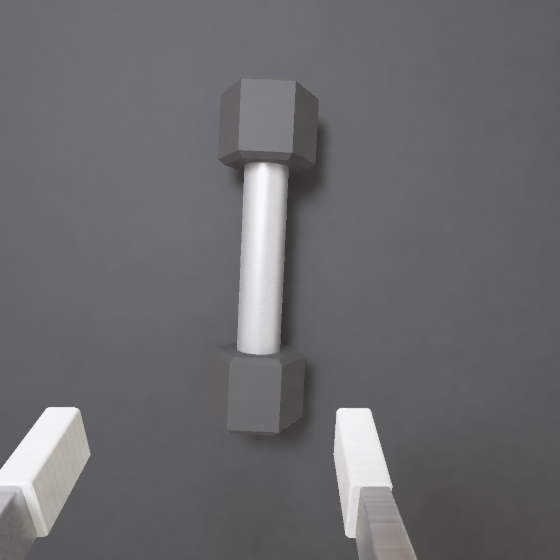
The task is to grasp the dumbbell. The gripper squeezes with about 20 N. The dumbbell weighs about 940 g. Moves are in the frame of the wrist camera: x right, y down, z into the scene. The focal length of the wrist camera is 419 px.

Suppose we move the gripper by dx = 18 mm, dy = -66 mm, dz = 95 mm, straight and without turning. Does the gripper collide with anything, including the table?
No.

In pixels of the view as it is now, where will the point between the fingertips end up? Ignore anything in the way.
(278, 232)

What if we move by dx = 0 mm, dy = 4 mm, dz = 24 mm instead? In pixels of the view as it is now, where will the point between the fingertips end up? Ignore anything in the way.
(222, 418)

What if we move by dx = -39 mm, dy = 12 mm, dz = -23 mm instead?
(21, 522)

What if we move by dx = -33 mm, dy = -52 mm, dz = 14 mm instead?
(112, 247)

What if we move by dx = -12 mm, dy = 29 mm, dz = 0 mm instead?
(166, 536)
